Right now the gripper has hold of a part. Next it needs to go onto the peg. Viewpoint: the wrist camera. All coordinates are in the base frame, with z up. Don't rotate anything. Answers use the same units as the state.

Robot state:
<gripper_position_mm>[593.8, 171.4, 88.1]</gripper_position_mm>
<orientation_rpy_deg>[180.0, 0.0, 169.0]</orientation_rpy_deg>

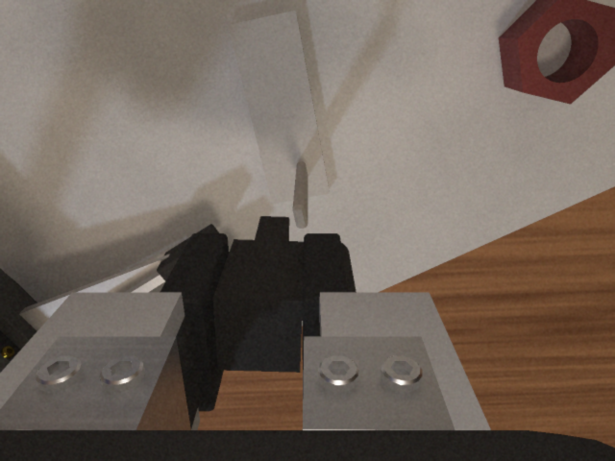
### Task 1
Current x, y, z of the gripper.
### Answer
[593.8, 171.4, 88.1]
